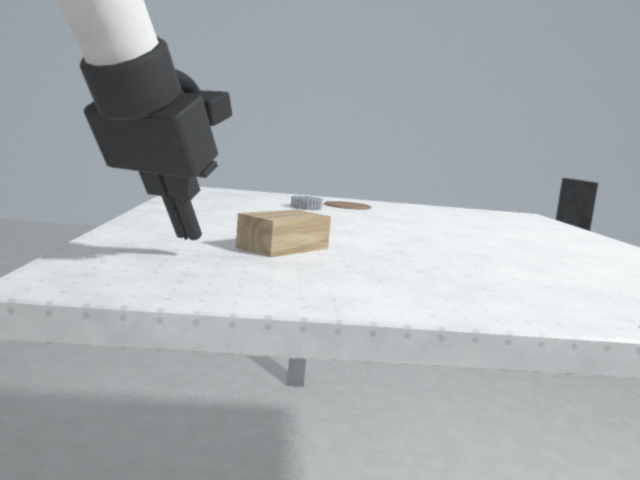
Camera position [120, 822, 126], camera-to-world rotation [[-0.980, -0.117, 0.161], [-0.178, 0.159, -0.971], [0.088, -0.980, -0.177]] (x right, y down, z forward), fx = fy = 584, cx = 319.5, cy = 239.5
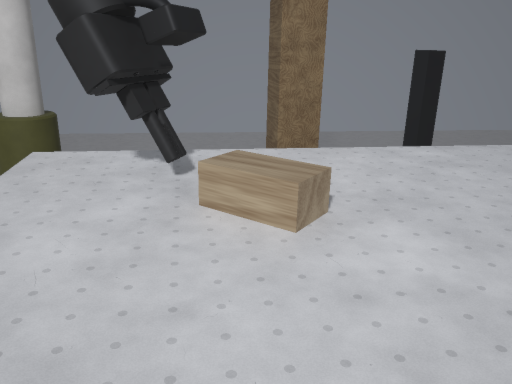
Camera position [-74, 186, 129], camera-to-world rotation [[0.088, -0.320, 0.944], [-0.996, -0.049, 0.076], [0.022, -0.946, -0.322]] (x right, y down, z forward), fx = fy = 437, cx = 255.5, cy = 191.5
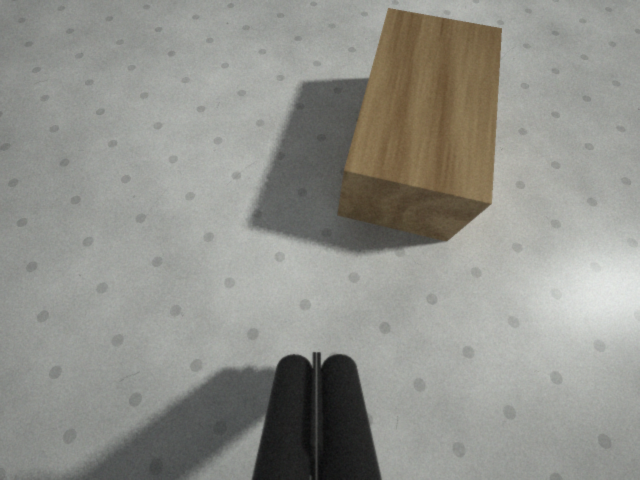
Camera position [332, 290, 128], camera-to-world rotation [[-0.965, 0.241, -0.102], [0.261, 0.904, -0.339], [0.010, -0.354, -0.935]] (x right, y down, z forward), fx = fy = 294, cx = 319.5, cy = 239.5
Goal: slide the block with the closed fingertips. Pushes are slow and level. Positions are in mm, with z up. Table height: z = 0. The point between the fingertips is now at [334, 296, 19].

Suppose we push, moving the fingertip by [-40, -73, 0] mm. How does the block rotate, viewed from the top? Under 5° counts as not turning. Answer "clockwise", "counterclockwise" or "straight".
clockwise
